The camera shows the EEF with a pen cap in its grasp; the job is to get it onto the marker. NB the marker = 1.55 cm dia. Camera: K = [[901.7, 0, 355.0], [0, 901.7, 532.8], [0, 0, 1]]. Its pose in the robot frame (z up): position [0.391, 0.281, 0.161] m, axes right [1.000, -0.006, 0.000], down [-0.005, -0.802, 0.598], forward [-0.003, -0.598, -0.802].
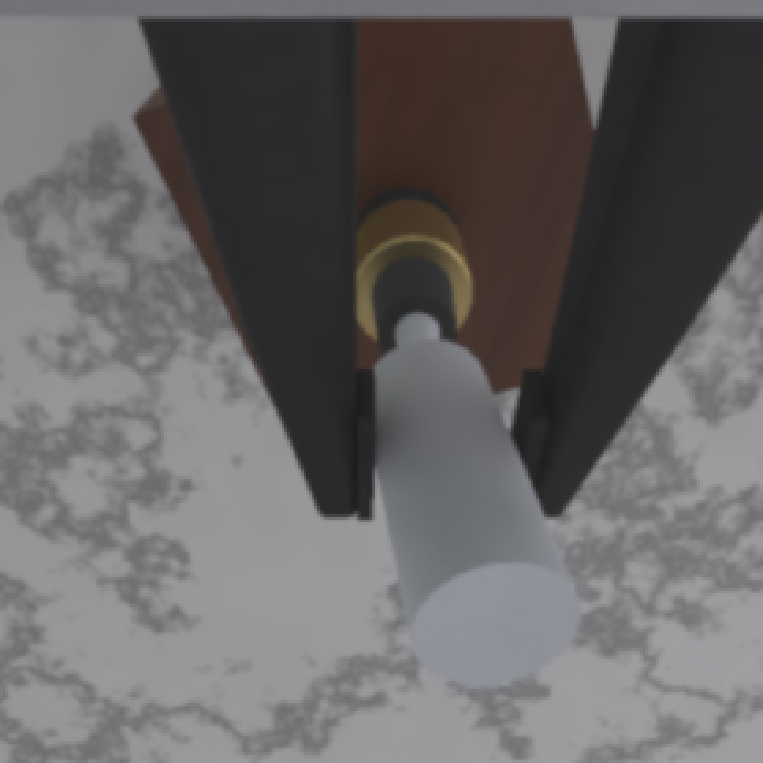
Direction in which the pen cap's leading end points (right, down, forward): [-0.10, -0.63, 0.77]
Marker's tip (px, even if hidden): [420, 363]
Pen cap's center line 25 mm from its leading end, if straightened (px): [436, 484]

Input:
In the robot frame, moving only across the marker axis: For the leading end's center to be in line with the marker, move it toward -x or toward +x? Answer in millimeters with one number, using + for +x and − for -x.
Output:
0

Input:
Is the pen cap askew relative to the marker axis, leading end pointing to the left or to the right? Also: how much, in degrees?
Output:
Left, 5°
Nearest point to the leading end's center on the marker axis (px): [424, 393]

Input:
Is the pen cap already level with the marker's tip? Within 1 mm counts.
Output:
No

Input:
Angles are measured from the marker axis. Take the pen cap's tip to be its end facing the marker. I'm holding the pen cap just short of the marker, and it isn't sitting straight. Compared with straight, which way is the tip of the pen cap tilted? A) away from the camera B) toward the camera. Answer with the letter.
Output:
B
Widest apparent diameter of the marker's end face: 29 px
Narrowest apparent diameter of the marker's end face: 26 px

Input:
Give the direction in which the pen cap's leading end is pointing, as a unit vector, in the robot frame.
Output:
[-0.10, 0.05, -0.99]
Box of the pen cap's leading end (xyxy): [362, 338, 485, 446]

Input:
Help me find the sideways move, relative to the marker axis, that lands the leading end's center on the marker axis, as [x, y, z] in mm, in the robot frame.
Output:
[0.1, 0.2, 0.0]
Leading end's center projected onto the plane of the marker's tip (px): [420, 364]
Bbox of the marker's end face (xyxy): [406, 350, 435, 376]
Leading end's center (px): [424, 394]
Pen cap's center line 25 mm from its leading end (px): [454, 491]
